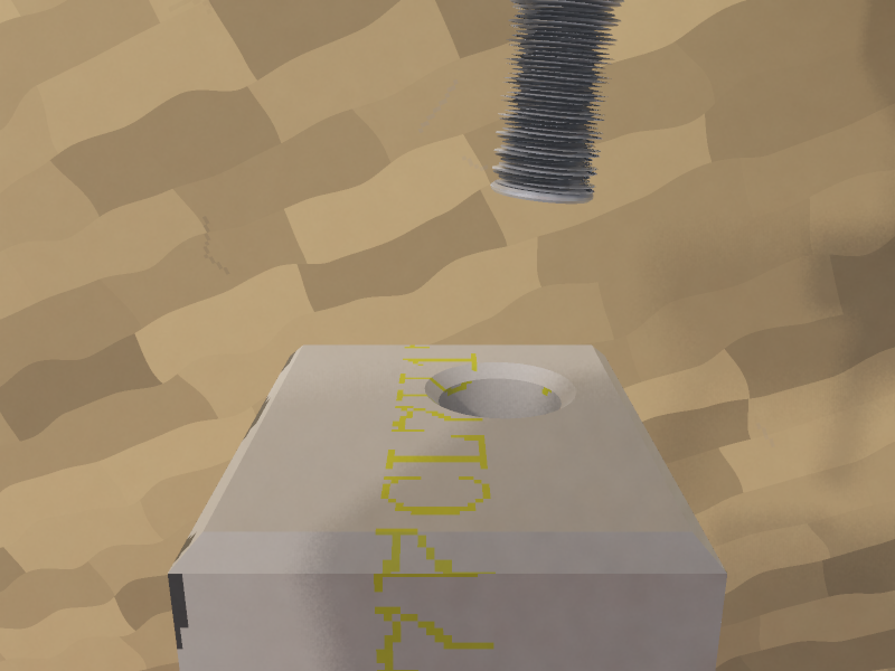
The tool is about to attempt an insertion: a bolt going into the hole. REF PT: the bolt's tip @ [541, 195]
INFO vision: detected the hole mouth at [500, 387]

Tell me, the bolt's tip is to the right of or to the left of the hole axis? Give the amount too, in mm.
2 mm right
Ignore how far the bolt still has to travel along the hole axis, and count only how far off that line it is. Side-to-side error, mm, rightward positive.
2 mm
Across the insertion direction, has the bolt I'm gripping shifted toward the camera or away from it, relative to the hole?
It has shifted away from the camera.
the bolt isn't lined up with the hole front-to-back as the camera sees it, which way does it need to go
forward, toward the camera
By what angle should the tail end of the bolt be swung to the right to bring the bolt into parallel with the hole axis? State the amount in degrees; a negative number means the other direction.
-5
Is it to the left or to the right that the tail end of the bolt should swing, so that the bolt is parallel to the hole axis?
Left
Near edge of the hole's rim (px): [497, 412]
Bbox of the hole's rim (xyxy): [439, 366, 562, 412]
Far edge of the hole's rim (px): [501, 366]
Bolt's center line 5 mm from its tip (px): [553, 102]
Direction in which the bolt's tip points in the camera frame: [-0.09, 0.95, 0.31]
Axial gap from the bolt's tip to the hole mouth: 11 mm
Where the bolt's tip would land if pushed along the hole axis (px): [534, 383]
